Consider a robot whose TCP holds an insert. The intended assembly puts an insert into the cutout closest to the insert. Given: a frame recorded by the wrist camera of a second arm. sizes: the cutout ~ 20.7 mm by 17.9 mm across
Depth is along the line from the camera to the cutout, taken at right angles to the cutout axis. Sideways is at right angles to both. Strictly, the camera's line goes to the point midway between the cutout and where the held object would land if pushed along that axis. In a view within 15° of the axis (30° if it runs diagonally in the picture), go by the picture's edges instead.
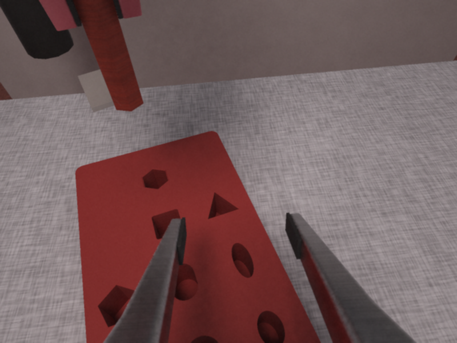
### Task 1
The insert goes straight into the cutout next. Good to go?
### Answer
Yes. It's lined up and straight, so push it straight in.
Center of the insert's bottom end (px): (128, 102)
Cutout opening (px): (155, 178)
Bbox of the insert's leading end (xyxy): [114, 93, 143, 111]
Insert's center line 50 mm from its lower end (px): (98, 14)
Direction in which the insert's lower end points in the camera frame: [0.02, 0.63, 0.78]
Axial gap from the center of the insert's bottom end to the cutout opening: 7.35 cm
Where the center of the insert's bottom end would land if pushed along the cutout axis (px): (155, 178)
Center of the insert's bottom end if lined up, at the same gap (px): (128, 101)
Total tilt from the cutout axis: 0°
